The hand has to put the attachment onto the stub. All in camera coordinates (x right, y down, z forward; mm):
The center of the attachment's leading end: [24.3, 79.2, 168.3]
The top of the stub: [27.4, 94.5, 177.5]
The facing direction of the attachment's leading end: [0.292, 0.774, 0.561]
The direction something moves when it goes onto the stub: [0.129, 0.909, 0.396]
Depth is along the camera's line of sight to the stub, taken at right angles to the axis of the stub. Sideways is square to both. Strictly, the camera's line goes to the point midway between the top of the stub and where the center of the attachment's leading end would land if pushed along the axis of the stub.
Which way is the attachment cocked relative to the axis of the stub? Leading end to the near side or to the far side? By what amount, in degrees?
13° to the far side
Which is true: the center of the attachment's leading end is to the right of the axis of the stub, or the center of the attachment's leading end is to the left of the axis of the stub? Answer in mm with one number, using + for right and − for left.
-0.7
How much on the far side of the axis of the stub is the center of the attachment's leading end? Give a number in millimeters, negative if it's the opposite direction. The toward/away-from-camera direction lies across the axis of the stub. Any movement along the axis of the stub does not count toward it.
-2.3
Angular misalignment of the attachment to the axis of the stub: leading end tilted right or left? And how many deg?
9° right
